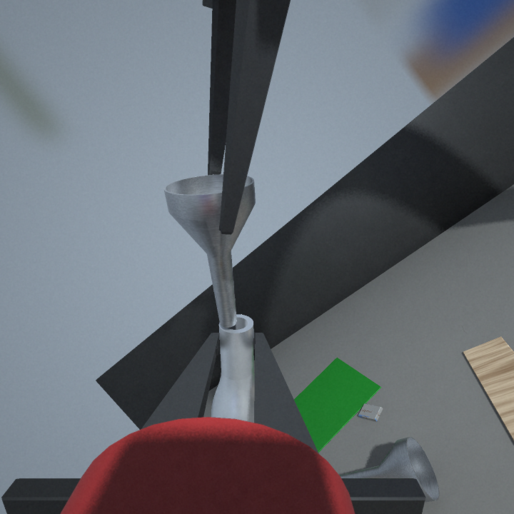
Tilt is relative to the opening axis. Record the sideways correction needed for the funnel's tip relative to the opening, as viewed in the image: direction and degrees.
Left, 4°

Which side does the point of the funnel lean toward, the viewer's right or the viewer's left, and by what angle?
The viewer's right, 4°

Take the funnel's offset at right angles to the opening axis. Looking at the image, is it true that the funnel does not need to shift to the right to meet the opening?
No

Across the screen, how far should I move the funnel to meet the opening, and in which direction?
4.6 mm to the right

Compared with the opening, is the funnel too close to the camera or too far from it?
Too close

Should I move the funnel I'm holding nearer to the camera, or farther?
I should move it farther.

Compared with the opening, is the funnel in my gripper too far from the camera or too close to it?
It's too close to the camera.

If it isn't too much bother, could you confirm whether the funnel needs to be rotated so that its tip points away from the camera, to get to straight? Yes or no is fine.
No

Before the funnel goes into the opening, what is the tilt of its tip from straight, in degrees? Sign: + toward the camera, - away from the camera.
-8°

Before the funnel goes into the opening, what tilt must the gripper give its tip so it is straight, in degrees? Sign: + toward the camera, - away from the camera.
+8°
